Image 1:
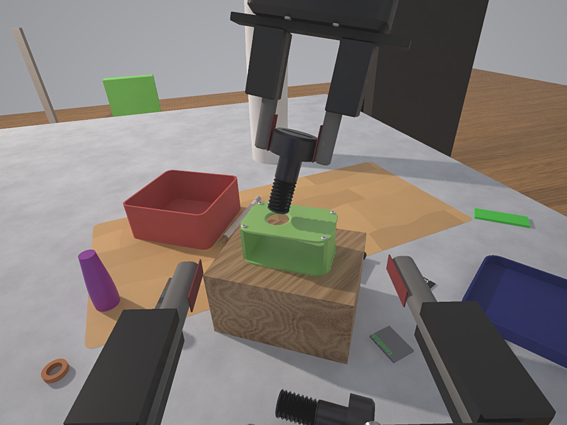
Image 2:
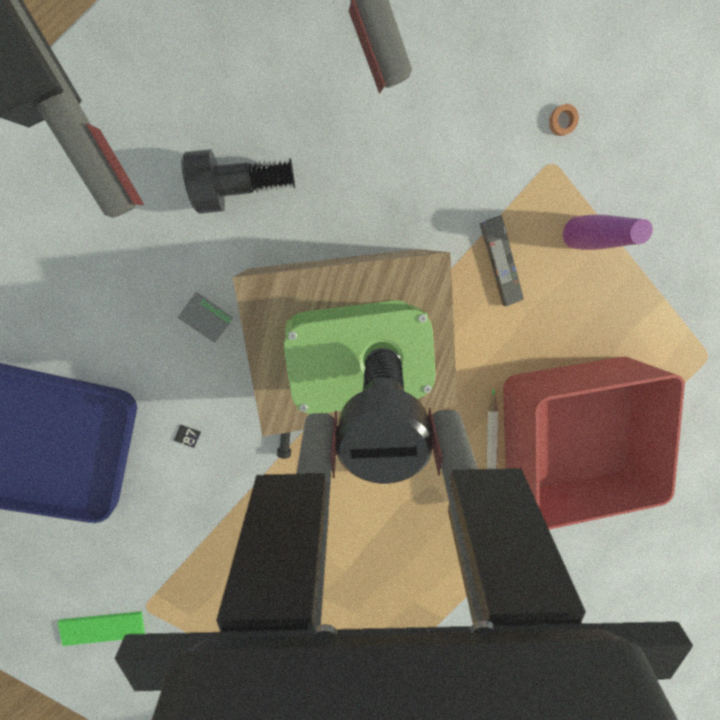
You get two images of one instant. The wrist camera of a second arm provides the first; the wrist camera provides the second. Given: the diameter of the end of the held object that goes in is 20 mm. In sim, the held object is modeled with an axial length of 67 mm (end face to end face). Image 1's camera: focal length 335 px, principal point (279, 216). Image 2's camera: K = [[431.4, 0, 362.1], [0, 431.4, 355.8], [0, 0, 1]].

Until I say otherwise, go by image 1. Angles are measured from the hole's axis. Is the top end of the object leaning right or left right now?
Right
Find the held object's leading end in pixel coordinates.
(278, 209)
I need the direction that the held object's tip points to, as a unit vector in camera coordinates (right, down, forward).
[-0.23, 0.90, 0.37]
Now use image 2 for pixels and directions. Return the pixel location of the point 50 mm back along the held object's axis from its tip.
(383, 424)
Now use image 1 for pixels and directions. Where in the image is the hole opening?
(278, 218)
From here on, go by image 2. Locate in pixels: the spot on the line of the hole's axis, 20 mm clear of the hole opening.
(389, 371)
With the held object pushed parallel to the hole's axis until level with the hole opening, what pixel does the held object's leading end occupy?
(380, 358)
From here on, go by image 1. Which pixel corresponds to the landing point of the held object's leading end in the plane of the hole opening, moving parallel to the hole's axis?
(278, 218)
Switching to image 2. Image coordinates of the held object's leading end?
(383, 363)
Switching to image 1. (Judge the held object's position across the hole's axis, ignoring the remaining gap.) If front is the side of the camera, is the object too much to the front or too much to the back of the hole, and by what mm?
Too much to the front, 1.4 mm.
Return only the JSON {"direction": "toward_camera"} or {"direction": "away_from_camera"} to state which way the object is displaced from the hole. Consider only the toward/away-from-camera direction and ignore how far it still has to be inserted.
{"direction": "toward_camera"}
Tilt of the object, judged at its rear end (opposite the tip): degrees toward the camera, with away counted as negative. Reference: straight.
-9°
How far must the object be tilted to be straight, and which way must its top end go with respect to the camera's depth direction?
9 degrees, top end toward the camera
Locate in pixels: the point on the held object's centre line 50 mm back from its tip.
(292, 154)
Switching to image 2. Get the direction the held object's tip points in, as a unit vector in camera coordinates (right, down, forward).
[0.04, -0.50, 0.86]
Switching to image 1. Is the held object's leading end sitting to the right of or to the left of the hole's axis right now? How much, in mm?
Right, 0.4 mm
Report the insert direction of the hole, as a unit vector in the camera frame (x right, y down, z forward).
[0.04, 0.85, 0.53]
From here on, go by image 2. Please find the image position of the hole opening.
(381, 360)
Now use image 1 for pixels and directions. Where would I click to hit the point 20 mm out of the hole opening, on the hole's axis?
(277, 198)
